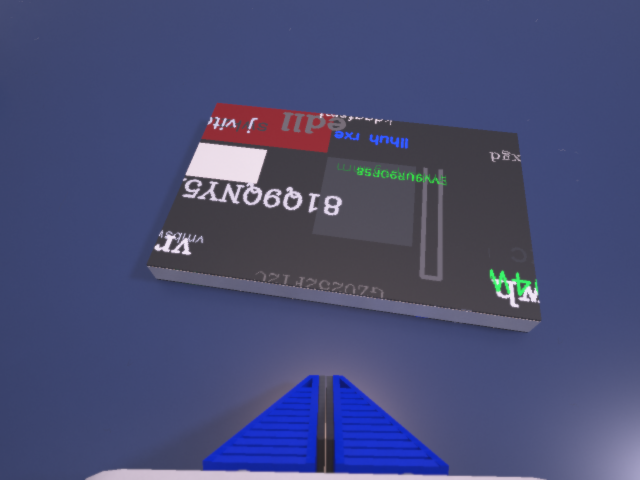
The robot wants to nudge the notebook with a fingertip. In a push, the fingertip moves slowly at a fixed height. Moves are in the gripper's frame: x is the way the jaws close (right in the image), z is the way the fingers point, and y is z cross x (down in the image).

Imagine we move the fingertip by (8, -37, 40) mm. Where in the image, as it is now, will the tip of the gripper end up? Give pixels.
(346, 248)

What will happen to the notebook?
It slides along with almost no turn.

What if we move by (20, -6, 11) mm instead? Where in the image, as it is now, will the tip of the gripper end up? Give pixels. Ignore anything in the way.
(382, 358)

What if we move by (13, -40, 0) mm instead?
(371, 277)

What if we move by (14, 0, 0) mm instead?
(368, 392)
